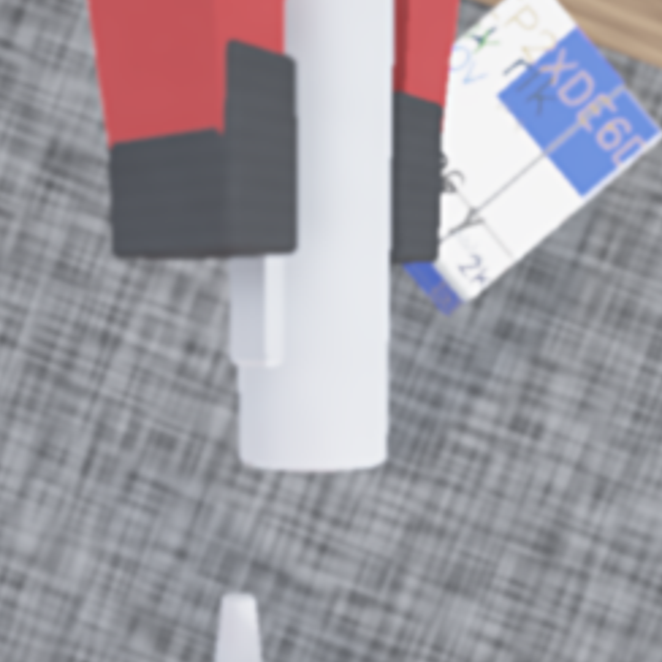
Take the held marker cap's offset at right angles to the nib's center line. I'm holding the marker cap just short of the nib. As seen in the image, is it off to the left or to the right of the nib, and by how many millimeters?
To the right, 7.5 mm
